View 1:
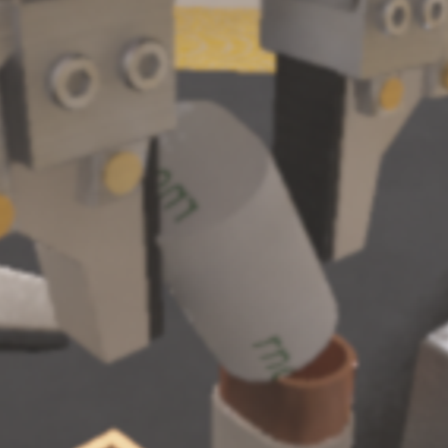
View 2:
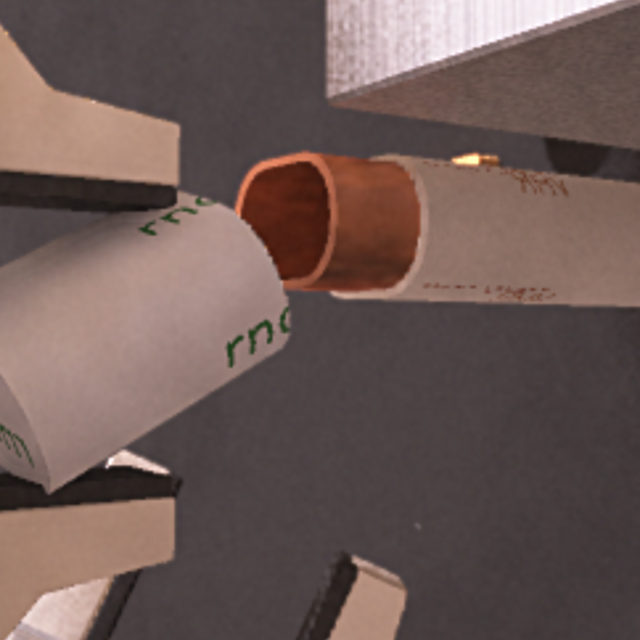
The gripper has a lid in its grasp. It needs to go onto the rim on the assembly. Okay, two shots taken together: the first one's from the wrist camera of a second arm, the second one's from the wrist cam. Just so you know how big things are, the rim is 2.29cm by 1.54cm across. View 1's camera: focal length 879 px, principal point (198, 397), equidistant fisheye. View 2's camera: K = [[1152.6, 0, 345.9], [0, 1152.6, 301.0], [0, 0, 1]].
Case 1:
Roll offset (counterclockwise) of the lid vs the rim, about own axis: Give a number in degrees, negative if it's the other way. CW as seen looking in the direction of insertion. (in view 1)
-15.5

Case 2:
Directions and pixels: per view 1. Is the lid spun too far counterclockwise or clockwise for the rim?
Clockwise

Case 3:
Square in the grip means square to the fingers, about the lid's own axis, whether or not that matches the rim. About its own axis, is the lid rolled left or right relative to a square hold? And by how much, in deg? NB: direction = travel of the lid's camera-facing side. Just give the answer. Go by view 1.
Left, 15.7 deg

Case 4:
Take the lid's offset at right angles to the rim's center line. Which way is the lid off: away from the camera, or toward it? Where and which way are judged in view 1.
toward

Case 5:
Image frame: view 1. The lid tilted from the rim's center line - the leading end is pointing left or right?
Right

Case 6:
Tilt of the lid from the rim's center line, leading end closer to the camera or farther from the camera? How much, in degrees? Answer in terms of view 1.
Farther, 20.7 deg

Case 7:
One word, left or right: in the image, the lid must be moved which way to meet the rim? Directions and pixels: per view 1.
right
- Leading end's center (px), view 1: (260, 309)
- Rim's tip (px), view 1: (287, 344)
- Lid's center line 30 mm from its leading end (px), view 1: (180, 166)
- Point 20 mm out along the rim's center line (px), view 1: (294, 228)
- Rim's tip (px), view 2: (282, 222)
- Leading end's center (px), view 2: (217, 267)
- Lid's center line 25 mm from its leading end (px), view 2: (25, 375)
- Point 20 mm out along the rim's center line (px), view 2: (123, 211)
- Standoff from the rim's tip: 8.3 mm
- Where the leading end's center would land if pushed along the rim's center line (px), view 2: (279, 270)
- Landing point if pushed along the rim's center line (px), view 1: (258, 356)
